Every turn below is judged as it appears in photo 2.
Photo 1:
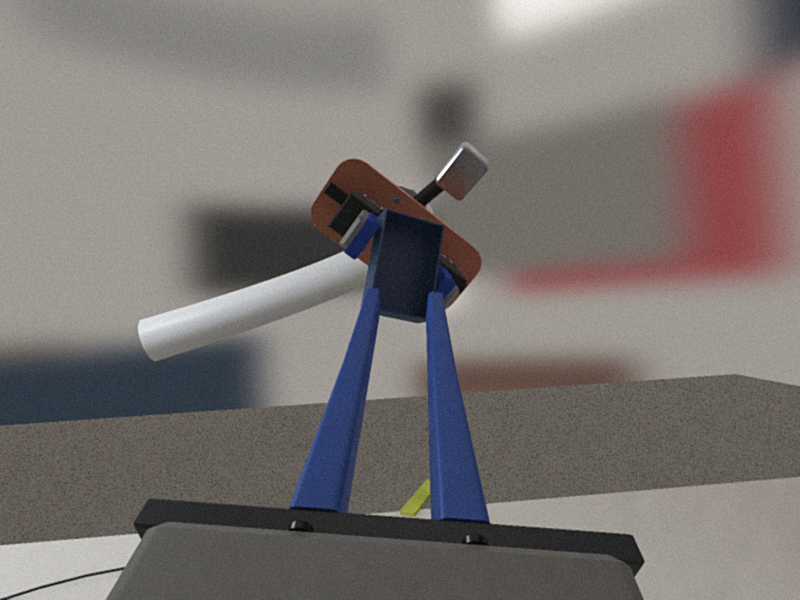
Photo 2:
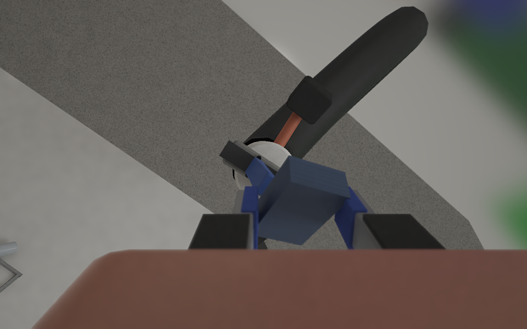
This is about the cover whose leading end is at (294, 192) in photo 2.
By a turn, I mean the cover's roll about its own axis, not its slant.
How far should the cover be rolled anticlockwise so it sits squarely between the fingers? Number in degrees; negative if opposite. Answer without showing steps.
23
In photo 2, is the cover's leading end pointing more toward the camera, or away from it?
away
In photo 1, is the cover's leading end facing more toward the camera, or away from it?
toward
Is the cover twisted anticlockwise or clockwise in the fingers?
clockwise
